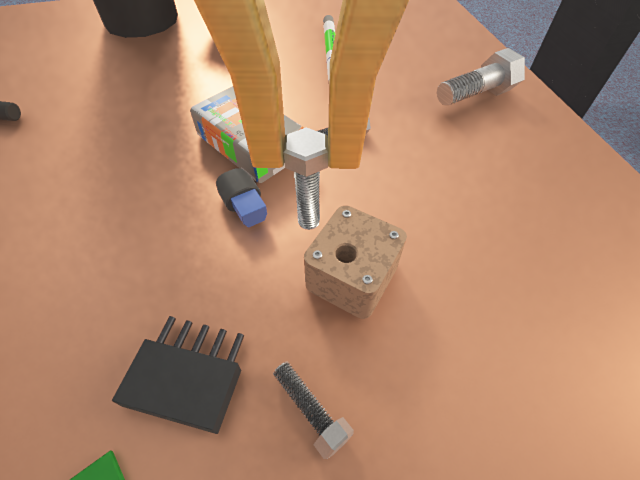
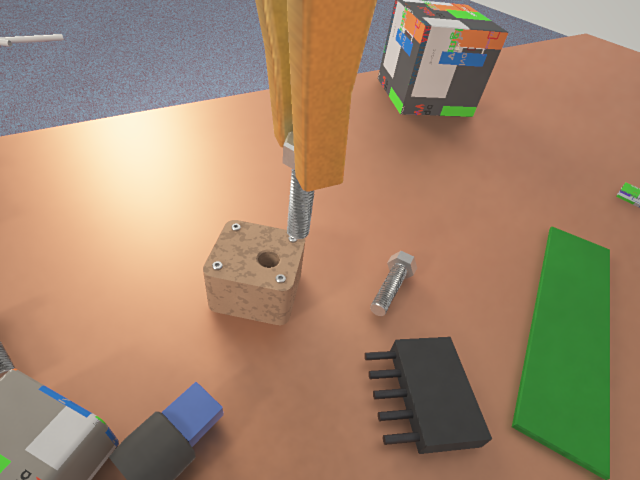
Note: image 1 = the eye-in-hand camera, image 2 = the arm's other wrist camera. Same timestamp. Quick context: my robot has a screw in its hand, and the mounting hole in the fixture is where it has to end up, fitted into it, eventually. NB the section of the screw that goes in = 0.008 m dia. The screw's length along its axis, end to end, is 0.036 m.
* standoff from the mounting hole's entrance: 28.4 mm
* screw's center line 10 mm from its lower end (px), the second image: (300, 210)
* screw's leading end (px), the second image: (297, 232)
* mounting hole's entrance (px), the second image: (268, 258)
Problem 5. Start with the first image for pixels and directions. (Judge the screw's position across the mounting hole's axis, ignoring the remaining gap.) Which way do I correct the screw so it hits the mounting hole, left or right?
right
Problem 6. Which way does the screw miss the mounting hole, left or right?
left
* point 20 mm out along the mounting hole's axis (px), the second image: (270, 223)
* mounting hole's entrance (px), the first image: (346, 253)
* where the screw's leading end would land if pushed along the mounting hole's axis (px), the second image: (292, 282)
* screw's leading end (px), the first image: (308, 221)
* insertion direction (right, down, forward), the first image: [0.00, 0.59, 0.81]
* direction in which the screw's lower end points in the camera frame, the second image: [-0.12, 0.71, 0.70]
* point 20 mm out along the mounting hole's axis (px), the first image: (348, 224)
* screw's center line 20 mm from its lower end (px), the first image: (307, 182)
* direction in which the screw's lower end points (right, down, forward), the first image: [0.00, 0.59, 0.81]
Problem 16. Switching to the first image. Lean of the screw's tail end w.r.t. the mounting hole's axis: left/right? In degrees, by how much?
0°
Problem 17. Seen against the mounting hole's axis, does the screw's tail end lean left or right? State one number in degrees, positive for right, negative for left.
0
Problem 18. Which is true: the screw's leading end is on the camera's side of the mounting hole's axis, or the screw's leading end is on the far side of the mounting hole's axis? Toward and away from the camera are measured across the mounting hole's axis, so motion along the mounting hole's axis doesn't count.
camera's side
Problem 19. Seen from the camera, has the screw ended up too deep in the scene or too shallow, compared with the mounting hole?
Too shallow
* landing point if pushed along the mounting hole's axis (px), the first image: (310, 263)
